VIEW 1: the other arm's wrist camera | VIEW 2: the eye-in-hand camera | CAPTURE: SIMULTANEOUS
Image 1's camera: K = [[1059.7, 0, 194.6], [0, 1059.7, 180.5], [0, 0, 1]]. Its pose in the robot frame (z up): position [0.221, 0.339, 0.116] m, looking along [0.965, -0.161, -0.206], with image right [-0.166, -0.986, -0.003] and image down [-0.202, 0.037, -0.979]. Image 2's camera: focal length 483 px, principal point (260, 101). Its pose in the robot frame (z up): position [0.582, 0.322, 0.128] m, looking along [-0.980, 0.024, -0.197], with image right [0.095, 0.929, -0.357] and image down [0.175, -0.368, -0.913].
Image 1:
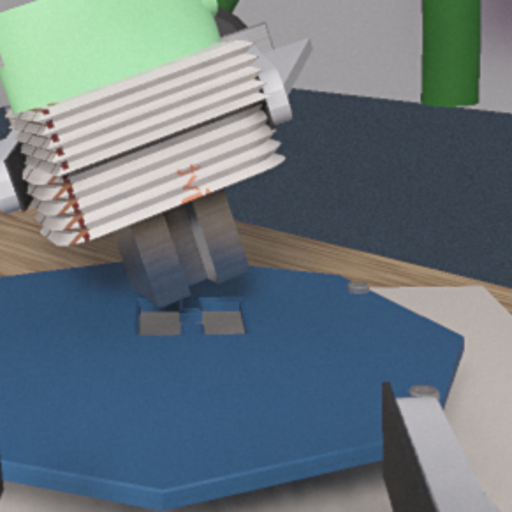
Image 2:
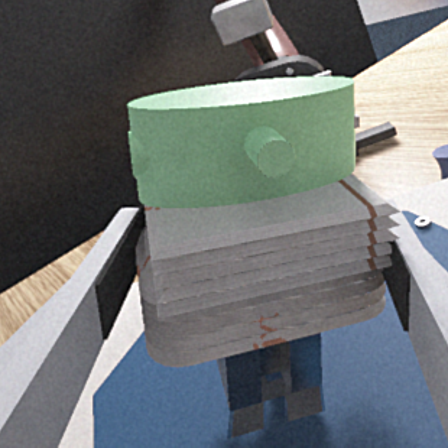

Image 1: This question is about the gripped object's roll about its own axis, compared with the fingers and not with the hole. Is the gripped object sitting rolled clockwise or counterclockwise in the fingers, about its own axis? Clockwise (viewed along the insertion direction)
counterclockwise
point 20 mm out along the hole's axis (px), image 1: (191, 235)
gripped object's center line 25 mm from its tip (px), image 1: (157, 186)
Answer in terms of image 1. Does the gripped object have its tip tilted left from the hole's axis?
no
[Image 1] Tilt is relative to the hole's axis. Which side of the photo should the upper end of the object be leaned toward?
The right.
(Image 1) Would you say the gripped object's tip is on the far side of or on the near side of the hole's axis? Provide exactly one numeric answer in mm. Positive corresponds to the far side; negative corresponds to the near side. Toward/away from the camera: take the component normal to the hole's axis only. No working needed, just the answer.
2.2
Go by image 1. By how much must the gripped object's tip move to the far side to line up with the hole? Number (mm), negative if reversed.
-2.2
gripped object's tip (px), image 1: (190, 281)
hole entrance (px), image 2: (272, 382)
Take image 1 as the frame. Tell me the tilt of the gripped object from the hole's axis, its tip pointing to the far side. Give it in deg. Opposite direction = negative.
-1
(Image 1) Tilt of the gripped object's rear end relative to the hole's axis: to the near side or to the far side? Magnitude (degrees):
1° to the far side
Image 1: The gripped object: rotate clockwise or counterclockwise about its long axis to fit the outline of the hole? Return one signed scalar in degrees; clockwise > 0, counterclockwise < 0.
17
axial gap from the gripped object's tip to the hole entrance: 7.9 mm
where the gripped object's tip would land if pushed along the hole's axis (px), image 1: (190, 311)
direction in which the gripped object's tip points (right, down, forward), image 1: [0.31, 0.93, 0.18]
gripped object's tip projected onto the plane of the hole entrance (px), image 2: (273, 388)
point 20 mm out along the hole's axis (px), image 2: (246, 322)
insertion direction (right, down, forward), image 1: [0.00, 0.98, 0.21]
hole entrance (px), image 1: (191, 314)
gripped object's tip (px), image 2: (263, 364)
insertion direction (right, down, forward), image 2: [0.36, 0.91, 0.20]
